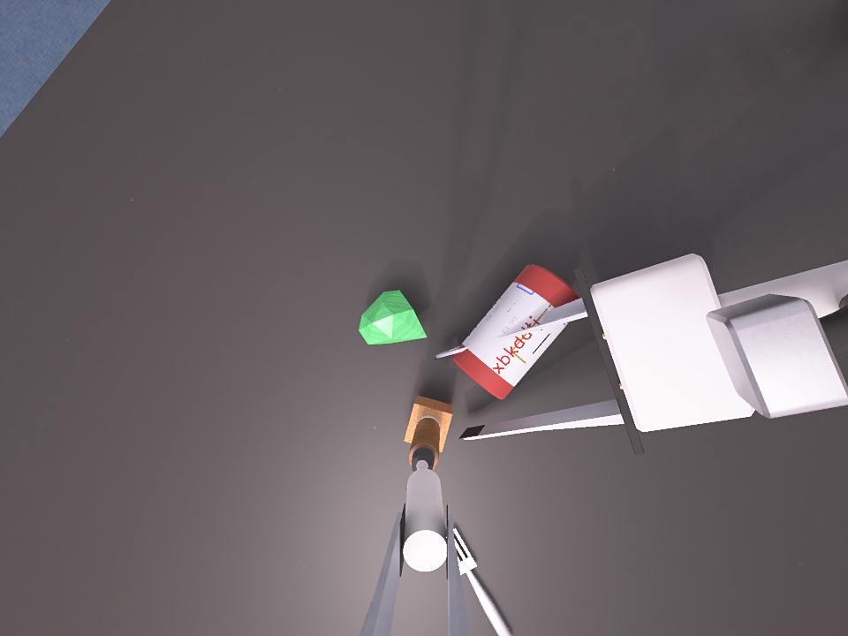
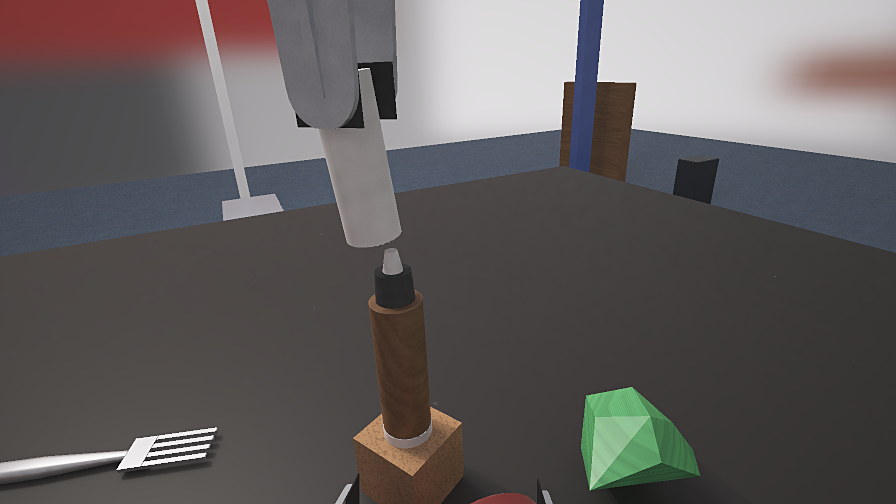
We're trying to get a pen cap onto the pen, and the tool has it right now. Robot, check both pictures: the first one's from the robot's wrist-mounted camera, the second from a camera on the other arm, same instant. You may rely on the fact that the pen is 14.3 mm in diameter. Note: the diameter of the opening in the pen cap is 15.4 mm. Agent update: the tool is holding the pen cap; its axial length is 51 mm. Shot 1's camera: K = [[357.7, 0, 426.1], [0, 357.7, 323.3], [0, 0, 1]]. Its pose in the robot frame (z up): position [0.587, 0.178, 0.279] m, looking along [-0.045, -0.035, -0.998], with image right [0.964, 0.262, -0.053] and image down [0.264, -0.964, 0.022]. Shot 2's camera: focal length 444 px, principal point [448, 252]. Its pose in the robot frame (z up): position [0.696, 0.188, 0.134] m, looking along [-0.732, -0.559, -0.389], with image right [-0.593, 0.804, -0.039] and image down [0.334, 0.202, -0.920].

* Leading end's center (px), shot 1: [423, 484]
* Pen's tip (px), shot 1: [421, 471]
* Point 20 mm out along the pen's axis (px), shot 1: [418, 488]
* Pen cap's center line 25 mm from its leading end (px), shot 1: [424, 511]
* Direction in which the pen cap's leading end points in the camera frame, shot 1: [-0.02, -0.10, 1.00]
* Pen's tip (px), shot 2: [390, 250]
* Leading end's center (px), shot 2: [374, 236]
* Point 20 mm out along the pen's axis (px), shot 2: [385, 193]
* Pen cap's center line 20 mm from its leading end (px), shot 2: [361, 178]
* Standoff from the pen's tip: 5.3 mm
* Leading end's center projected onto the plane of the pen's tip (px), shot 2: [375, 251]
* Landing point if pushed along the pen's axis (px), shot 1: [424, 479]

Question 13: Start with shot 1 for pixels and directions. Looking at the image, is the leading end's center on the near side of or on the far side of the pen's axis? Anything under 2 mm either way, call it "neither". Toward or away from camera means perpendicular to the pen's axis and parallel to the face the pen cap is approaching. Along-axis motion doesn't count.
Far side

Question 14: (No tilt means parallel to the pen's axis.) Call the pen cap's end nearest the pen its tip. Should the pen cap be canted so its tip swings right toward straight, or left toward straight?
Right

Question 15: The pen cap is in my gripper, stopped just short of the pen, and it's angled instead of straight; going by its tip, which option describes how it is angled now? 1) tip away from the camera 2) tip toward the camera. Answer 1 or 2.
2

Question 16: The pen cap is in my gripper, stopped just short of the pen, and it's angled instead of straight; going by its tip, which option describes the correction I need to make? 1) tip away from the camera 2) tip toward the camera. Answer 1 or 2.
1

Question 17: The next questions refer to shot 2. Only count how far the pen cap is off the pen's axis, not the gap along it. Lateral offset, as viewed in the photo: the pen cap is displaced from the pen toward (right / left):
Left
